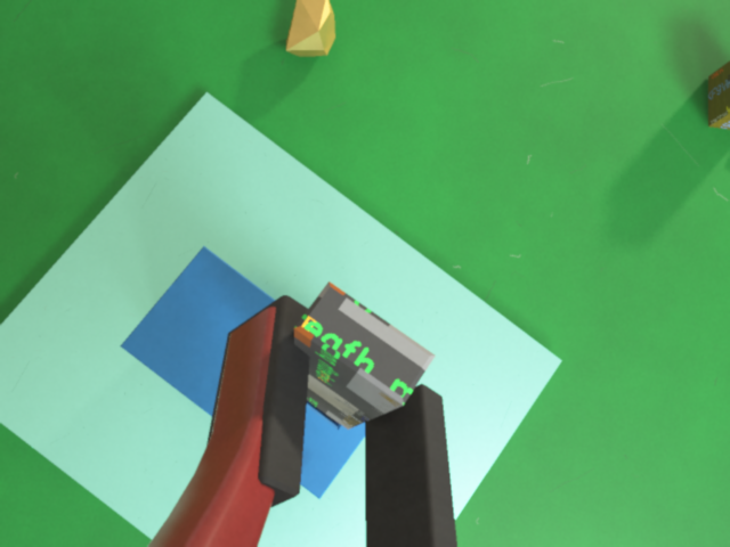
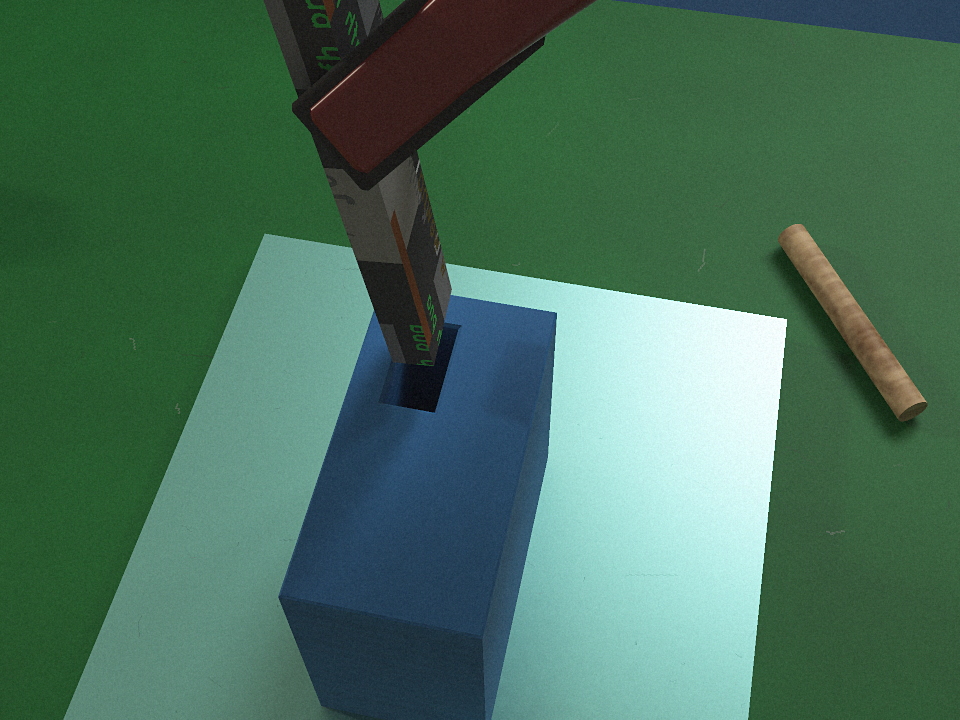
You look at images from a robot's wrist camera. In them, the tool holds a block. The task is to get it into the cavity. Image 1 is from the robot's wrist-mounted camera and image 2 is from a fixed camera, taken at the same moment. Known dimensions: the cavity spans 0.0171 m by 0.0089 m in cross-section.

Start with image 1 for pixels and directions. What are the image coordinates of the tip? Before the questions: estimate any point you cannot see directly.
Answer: [329, 398]
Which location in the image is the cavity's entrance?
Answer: [320, 390]
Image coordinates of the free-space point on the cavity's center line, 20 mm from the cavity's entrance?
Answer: [323, 392]
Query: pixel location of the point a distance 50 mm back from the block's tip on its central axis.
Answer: [346, 372]
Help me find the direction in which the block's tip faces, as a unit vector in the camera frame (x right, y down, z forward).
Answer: [-0.10, 0.27, 0.96]
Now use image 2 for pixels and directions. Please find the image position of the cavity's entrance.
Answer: [420, 363]
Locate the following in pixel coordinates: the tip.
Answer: [423, 327]
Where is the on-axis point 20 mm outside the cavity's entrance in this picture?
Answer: [413, 292]
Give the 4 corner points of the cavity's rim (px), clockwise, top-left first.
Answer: [407, 319], [458, 327], [434, 410], [382, 401]
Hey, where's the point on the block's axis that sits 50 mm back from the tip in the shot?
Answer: [360, 117]
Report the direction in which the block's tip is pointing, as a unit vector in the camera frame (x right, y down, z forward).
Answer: [0.12, 0.52, 0.85]
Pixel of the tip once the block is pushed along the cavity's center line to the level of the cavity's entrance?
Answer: [425, 351]
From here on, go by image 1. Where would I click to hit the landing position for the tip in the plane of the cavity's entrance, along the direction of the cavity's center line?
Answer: [328, 397]
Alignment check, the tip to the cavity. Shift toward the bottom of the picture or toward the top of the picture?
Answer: Up
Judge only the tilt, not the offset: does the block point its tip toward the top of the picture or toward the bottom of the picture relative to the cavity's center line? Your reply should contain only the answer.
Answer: Down
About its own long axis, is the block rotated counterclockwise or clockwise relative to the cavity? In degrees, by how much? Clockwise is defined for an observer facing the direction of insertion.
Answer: Counterclockwise, 2°
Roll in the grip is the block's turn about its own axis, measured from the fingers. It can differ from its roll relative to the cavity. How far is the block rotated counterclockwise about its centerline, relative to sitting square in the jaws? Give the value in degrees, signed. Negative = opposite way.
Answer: -10
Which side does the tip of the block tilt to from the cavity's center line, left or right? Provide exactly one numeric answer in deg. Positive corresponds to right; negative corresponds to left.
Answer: 0
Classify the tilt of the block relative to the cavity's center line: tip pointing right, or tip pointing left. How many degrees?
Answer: 0°
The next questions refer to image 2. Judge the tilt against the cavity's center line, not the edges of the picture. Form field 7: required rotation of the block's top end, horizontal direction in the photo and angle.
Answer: Right, 6°
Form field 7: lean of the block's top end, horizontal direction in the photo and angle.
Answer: Left, 6°
